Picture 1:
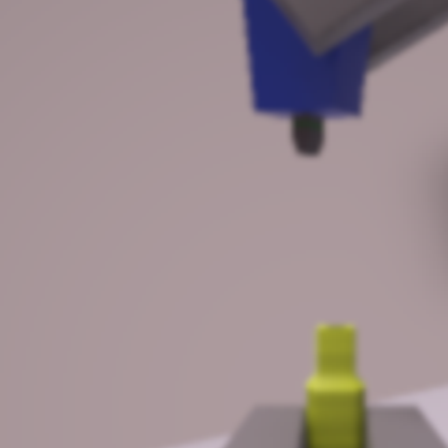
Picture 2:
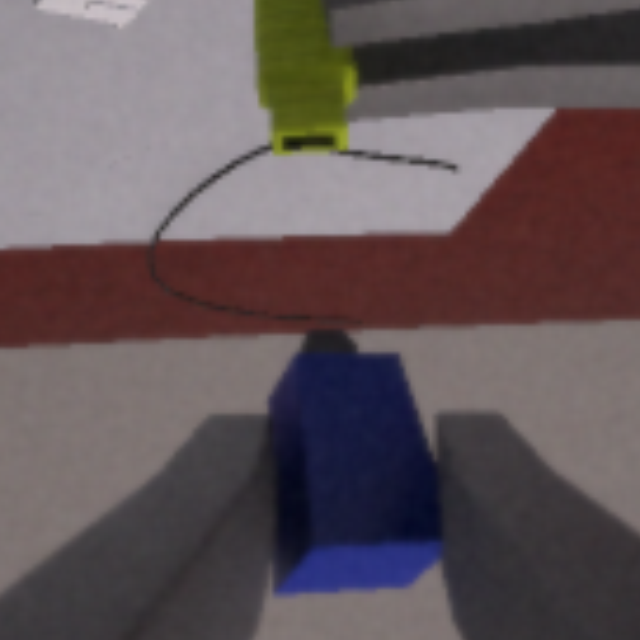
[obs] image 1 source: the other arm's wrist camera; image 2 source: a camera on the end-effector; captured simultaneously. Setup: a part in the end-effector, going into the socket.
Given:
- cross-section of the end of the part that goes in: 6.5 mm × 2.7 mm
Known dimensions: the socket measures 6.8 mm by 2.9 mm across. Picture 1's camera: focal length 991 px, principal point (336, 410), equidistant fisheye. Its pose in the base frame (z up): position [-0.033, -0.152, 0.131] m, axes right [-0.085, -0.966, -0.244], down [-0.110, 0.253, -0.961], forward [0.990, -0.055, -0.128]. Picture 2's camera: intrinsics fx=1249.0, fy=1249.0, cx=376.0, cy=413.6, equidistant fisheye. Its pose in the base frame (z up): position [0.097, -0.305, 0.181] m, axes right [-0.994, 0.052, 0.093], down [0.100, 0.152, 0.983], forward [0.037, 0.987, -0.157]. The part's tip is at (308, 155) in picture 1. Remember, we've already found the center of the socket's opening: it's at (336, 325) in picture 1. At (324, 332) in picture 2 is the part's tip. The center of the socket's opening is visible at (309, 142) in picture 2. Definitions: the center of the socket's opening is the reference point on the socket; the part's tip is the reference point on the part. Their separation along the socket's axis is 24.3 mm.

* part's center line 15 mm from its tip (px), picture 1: (309, 52)
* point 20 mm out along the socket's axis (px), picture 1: (336, 185)
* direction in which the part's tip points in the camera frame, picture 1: [-0.01, 0.98, 0.20]
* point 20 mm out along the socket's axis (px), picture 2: (318, 283)
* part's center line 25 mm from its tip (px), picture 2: (358, 537)
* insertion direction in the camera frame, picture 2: [-0.08, -0.92, 0.39]
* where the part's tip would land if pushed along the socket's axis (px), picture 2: (312, 160)
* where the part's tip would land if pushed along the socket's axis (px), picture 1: (308, 325)

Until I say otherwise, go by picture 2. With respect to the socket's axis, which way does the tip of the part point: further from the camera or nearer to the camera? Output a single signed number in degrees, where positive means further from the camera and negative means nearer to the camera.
0

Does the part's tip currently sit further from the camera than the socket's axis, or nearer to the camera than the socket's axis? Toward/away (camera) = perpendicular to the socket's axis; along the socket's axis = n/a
further

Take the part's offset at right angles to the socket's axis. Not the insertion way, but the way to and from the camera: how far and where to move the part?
3.9 mm closer to the camera

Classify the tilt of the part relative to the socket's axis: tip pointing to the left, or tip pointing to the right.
left

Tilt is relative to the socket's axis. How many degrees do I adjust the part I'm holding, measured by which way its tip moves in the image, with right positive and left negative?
5°

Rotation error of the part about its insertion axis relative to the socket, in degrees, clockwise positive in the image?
+19

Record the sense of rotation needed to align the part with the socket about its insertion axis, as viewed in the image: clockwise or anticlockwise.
anticlockwise

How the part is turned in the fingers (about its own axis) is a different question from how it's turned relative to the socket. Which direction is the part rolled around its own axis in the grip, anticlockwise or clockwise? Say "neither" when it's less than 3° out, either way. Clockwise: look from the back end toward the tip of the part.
clockwise

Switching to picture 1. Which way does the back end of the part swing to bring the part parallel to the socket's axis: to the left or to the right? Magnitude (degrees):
0°
